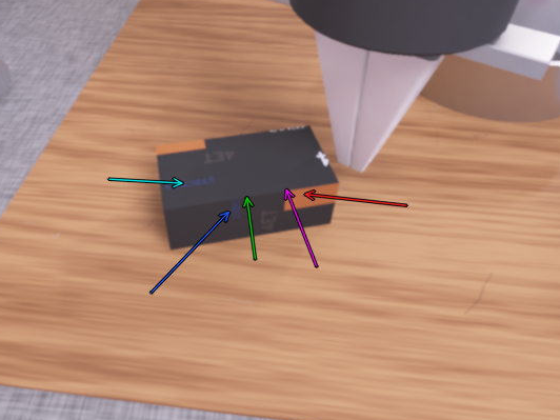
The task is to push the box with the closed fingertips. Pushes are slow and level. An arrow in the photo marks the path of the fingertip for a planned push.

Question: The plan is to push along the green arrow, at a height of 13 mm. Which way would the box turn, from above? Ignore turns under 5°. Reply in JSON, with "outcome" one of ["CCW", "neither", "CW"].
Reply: {"outcome": "neither"}
